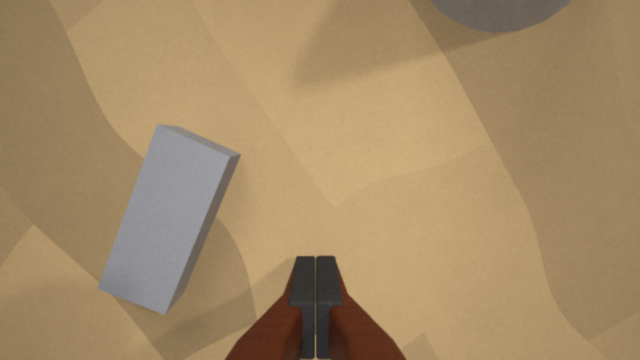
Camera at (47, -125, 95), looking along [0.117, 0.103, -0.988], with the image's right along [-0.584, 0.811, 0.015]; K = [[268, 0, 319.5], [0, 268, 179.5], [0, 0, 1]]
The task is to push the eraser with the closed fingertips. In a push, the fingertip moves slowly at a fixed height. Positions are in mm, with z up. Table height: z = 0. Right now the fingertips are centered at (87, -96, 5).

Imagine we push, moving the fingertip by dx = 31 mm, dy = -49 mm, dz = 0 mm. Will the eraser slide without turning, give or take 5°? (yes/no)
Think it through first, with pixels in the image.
The push goes from (315, 276) to (153, 268).
In the image, it goes mostly left.
The center of mass is at (171, 219).
The push's line passes below the center of mass.
Pushing left, below the center of mass, turns it clockwise.
Answer: no
